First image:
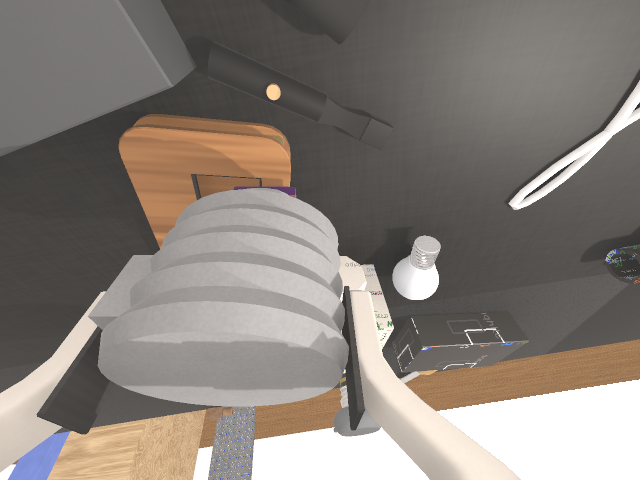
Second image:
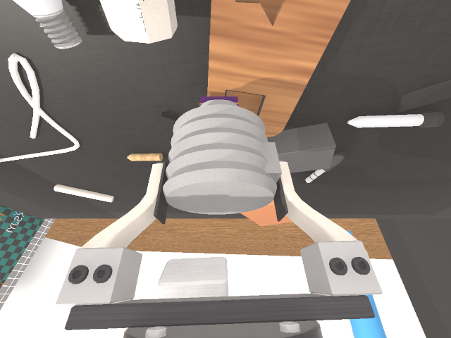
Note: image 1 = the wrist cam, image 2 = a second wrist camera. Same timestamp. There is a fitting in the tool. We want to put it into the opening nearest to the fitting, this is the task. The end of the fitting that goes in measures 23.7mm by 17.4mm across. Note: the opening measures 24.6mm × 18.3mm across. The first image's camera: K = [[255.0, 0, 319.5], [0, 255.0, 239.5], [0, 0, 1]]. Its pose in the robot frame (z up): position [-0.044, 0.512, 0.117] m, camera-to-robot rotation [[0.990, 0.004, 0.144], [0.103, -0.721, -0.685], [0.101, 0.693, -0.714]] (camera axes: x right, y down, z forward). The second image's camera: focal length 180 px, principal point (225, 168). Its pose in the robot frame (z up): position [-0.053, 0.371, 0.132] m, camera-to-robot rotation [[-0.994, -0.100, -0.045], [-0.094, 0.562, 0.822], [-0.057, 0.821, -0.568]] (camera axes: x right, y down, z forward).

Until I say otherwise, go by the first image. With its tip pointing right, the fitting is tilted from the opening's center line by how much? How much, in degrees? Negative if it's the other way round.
5
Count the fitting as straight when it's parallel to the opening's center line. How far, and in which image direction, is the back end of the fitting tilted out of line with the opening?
5° to the left
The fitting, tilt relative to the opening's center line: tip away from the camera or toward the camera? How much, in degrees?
Away, 1°
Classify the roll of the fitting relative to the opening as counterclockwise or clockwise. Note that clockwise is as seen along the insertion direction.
Counterclockwise
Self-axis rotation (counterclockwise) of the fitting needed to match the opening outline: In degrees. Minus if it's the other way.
-6
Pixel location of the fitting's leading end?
(268, 204)
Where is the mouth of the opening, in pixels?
(229, 197)
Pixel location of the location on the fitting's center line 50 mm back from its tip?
(243, 307)
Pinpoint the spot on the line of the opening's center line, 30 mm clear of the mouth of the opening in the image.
(216, 249)
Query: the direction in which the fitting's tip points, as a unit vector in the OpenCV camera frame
[-0.02, -0.66, 0.75]
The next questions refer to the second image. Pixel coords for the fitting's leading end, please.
(219, 107)
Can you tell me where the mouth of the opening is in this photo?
(242, 105)
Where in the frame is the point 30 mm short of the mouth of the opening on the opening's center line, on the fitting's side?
(242, 136)
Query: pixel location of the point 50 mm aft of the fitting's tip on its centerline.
(220, 169)
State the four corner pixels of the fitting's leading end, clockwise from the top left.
(201, 96), (236, 96), (235, 116), (203, 116)
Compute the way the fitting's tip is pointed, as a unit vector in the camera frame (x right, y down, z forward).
[-0.03, -0.85, 0.53]
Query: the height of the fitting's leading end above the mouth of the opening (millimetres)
4.2 mm
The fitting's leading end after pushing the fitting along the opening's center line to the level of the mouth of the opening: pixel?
(219, 103)
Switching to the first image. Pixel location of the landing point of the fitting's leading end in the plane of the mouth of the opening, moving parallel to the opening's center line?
(268, 198)
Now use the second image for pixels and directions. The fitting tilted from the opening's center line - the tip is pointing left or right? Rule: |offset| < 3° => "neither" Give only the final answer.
Left
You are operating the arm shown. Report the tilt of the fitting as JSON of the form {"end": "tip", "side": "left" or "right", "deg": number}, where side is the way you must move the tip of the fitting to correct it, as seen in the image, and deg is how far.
{"end": "tip", "side": "right", "deg": 5}
